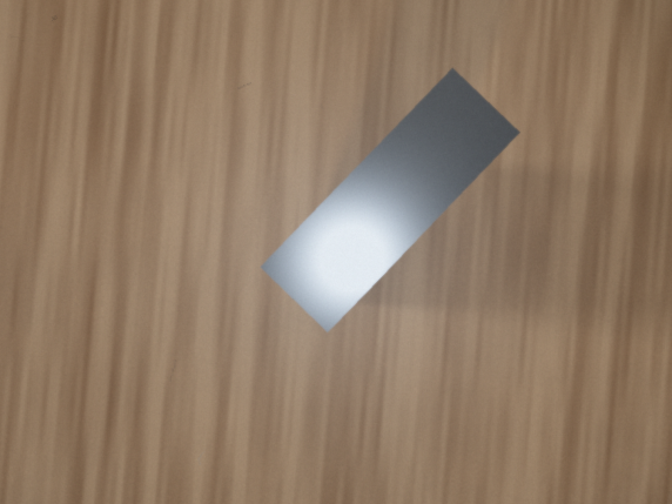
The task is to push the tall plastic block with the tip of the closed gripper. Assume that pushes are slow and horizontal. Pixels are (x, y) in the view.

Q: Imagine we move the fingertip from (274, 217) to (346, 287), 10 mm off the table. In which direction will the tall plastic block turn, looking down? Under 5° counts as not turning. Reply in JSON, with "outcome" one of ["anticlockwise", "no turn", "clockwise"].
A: {"outcome": "anticlockwise"}
